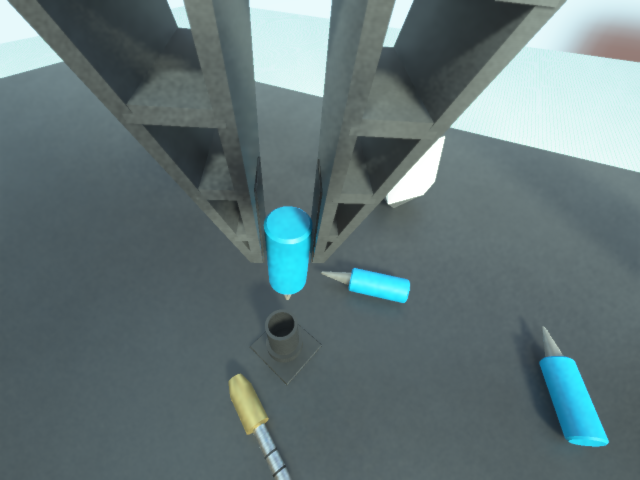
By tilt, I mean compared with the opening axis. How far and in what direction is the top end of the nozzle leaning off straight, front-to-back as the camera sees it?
6° toward the camera
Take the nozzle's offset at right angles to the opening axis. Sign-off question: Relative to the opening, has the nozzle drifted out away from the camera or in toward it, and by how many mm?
Out away from the camera, 4.6 mm
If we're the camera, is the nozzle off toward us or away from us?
away from us
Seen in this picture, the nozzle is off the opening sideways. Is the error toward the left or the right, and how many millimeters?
Toward the right, 5.1 mm
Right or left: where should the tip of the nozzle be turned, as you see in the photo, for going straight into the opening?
right
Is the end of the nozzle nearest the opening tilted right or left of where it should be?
left
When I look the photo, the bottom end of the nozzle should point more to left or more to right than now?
right
